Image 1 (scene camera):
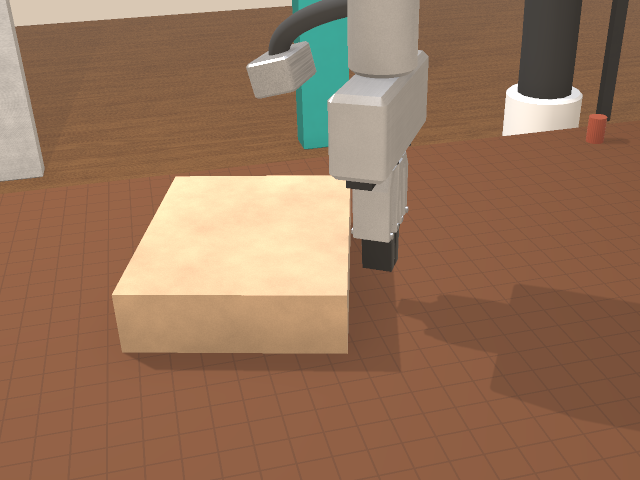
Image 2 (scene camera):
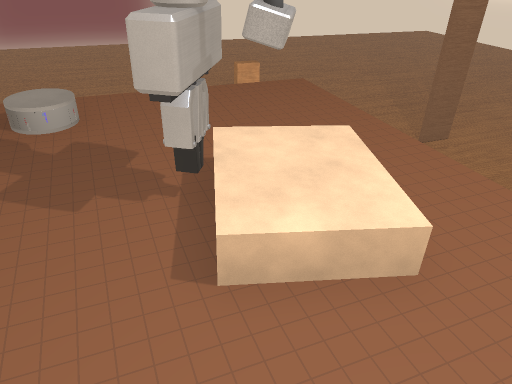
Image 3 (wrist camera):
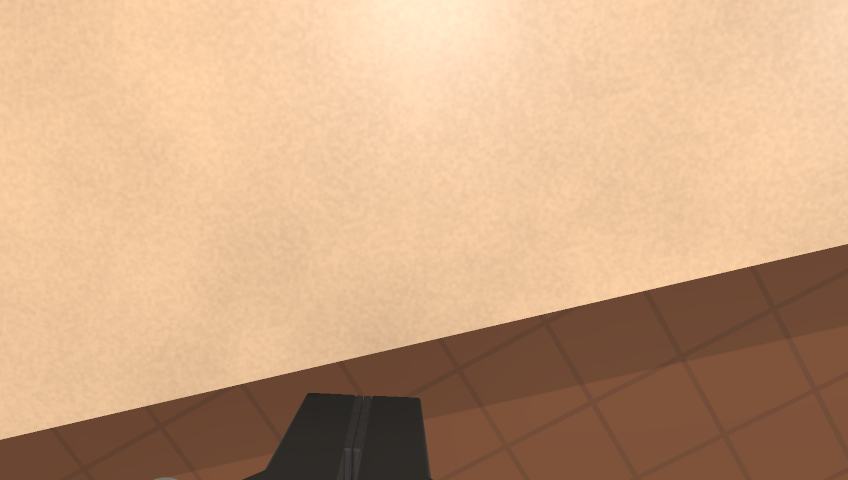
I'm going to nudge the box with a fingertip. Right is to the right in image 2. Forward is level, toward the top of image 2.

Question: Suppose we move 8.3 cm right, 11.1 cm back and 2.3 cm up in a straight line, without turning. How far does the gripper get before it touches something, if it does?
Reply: About 1.9 cm
